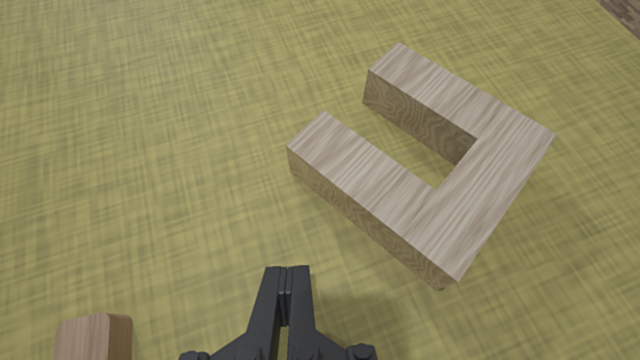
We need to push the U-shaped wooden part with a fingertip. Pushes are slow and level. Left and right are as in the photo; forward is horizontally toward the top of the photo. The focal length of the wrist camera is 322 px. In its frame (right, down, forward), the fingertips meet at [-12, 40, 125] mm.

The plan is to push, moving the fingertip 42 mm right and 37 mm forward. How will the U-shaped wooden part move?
It slides along with almost no turn.
